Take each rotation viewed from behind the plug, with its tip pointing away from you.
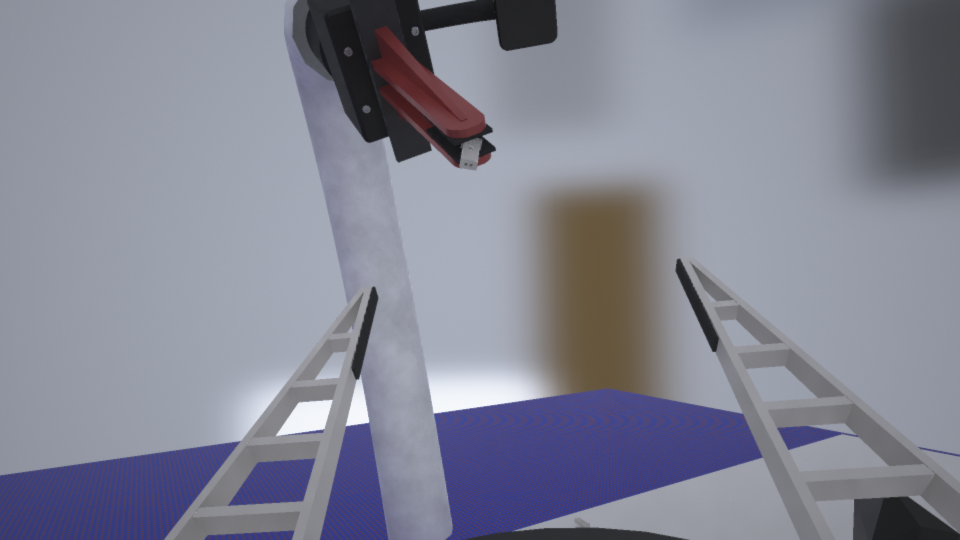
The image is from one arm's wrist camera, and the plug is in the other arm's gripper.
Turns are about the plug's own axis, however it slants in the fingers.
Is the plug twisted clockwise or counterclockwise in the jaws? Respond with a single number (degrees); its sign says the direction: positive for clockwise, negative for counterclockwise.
-19.7
